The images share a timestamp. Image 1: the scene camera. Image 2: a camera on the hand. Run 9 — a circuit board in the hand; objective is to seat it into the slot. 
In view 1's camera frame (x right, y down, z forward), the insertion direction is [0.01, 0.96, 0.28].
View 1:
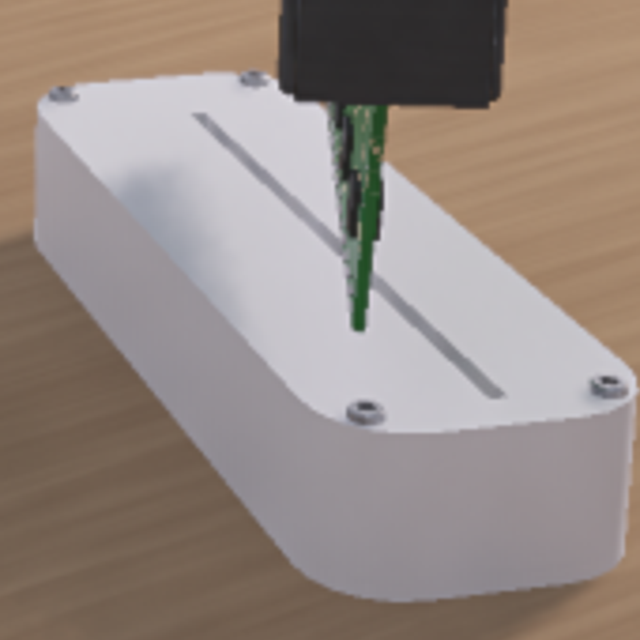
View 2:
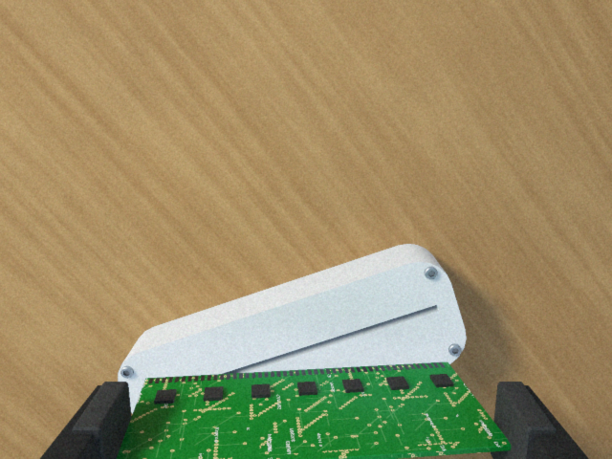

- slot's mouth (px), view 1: (330, 238)
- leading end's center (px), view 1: (335, 140)
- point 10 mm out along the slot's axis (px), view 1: (333, 167)
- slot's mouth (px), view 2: (301, 351)
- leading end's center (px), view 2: (300, 371)
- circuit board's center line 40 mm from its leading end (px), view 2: (316, 446)
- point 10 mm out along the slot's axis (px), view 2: (300, 365)
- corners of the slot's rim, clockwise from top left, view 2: (173, 389), (431, 306), (433, 312), (176, 394)
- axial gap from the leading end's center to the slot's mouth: 13.8 mm
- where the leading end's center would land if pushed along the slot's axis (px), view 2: (301, 351)
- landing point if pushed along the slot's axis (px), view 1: (330, 239)
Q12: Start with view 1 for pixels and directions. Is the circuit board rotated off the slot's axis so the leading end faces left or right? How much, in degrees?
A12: left, 2°
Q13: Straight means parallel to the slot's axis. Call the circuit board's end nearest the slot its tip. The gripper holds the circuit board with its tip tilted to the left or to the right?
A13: The tip is tilted to the left.
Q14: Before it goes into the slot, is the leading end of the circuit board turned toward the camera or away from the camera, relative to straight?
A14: away
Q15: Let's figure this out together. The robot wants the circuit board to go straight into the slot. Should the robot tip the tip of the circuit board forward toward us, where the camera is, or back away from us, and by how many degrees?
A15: Forward toward us, 6 degrees.
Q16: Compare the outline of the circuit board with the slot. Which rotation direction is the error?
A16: Clockwise
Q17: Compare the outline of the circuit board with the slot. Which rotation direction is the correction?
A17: Counterclockwise
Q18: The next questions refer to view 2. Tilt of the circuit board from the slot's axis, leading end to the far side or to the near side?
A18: far side
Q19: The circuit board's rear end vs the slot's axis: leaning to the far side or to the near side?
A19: near side
